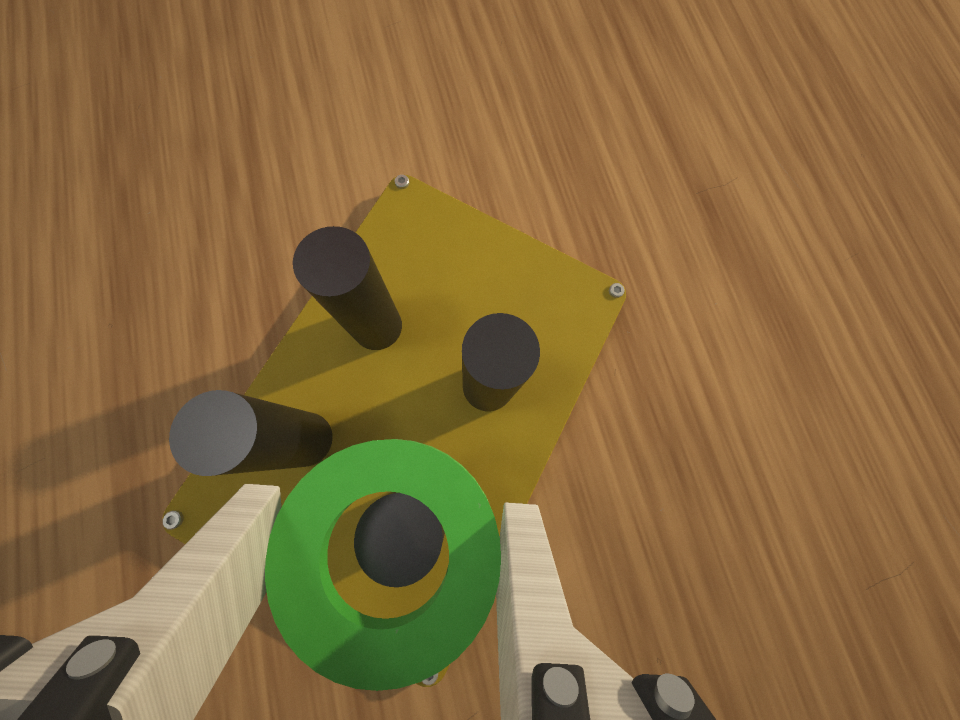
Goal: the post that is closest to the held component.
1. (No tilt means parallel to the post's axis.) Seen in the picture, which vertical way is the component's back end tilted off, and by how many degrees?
Down, 3°
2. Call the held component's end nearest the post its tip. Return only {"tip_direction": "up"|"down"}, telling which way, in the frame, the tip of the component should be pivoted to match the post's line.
{"tip_direction": "down"}
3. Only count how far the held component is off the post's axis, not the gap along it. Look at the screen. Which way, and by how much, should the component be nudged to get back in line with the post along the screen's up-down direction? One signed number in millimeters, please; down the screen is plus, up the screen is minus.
-1 mm
